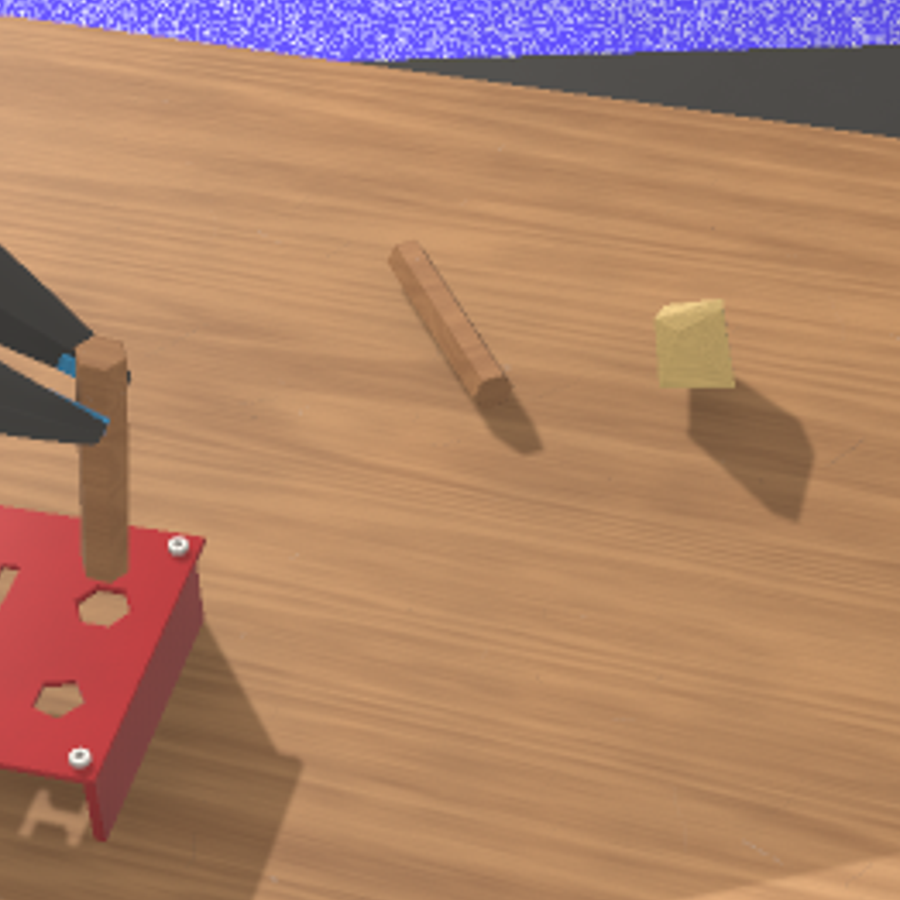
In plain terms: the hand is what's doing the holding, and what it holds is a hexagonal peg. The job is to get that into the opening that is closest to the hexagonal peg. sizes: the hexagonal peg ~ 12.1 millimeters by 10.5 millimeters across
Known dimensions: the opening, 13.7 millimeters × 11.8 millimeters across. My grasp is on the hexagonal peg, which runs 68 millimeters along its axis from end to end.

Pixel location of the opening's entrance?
(103, 605)
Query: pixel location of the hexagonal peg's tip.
(105, 566)
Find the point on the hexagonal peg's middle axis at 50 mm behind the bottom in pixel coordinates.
(102, 412)
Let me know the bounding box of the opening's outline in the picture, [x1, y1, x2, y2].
[77, 586, 128, 624]
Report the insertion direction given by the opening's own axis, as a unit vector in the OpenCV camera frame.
[0.07, 0.69, 0.72]
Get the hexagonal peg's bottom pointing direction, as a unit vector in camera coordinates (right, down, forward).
[-0.04, 0.66, 0.75]
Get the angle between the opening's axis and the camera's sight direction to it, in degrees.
46 degrees
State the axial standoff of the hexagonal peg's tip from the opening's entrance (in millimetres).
14 mm
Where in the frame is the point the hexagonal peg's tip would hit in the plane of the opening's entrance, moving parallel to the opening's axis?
(113, 608)
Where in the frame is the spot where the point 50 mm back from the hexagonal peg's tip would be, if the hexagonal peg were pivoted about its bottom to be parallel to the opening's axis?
(77, 406)
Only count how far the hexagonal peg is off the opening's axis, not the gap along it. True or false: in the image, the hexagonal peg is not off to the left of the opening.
True
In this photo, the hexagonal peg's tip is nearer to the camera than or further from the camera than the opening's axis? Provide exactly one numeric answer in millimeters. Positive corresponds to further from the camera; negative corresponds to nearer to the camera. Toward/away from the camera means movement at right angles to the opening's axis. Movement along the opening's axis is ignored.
-2
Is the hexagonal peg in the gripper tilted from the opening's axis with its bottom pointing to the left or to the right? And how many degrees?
left, 6 degrees
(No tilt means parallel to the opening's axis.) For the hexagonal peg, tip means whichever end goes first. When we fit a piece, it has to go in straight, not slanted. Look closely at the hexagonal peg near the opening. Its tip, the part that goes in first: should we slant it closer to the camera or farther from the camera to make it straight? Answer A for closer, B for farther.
A
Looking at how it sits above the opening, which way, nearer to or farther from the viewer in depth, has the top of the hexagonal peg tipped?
Toward the viewer
